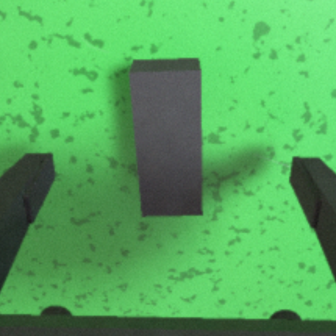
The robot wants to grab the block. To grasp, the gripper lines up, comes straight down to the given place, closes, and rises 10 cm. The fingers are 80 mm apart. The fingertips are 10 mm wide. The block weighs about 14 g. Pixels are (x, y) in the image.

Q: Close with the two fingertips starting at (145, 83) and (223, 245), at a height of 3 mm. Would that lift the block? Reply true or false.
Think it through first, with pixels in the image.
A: Way in: a finger hits the block at (131, 97).
Answer: false
